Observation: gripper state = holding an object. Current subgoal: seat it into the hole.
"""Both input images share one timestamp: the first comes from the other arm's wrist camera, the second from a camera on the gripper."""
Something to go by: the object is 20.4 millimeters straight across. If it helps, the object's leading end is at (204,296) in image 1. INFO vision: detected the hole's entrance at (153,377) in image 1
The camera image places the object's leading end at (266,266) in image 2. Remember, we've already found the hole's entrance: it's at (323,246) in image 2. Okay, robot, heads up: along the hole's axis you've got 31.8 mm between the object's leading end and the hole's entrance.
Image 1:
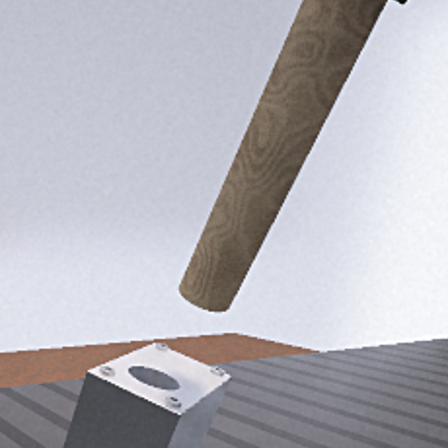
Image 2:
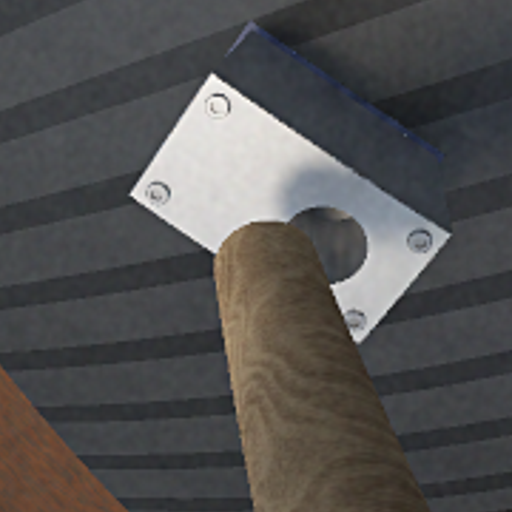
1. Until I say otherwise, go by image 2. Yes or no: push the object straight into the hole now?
No. Swing the object's rear end 15° left, pivoting on its tip. Shift the object 10.9 mm right and 8.1 mm farther from the camera. Then push it straight in.
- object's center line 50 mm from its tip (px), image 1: (270,155)
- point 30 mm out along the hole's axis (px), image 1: (182,301)
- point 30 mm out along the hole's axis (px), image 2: (313,309)
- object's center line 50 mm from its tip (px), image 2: (313,428)
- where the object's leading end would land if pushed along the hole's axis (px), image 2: (285,205)
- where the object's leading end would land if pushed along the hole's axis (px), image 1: (173,374)
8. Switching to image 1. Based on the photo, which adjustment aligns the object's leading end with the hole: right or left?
left
